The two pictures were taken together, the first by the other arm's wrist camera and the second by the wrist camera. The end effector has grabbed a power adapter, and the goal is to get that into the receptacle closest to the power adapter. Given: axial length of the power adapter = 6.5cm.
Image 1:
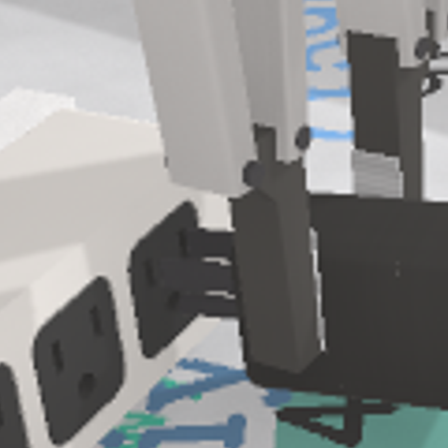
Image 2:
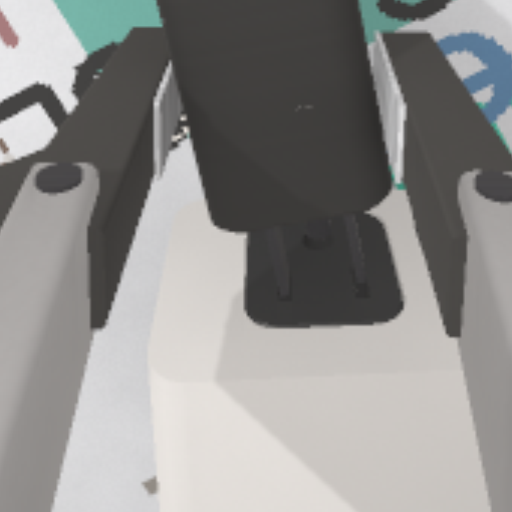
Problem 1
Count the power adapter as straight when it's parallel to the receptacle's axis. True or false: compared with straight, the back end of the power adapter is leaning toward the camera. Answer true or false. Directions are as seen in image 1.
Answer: false
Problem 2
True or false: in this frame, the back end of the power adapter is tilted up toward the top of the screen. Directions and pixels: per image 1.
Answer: True
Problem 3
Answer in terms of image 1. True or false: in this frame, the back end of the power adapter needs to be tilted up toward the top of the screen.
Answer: False
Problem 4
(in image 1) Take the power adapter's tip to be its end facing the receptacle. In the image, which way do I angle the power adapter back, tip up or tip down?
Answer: Tip up
